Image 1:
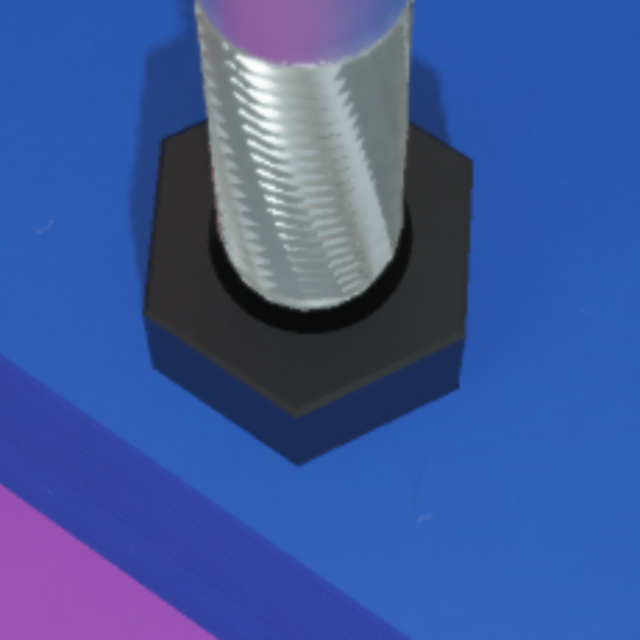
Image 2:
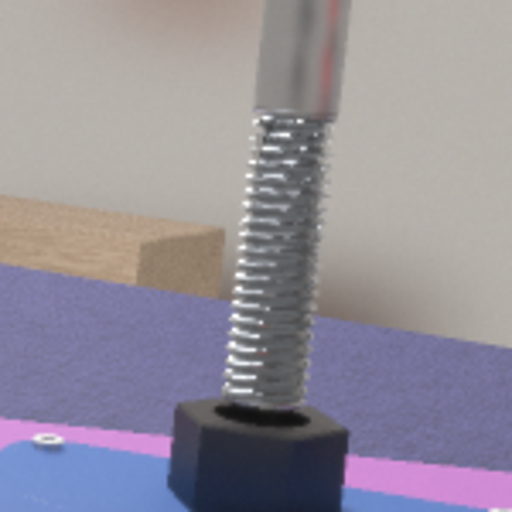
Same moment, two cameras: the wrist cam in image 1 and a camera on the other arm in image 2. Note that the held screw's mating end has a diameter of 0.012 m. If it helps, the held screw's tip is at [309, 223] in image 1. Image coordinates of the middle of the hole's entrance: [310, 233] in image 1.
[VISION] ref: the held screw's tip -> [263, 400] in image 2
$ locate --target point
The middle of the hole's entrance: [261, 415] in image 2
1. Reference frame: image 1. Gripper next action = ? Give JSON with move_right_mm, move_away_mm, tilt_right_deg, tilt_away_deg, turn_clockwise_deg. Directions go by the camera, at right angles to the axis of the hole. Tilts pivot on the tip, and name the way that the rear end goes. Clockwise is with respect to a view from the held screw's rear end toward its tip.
{"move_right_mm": 0.0, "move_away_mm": 0.0, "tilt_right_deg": 0, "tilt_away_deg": 0, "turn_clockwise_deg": 0}
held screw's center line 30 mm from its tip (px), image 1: [305, 37]
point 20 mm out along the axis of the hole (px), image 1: [309, 118]
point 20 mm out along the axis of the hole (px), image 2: [277, 269]
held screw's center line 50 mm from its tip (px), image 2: [304, 34]
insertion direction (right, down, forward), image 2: [-0.10, 0.99, 0.05]
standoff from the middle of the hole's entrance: 2.0 mm
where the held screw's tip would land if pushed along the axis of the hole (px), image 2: [262, 415]
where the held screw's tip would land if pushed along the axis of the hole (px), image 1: [309, 234]

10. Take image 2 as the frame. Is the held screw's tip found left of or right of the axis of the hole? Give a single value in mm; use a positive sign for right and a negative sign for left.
0.0
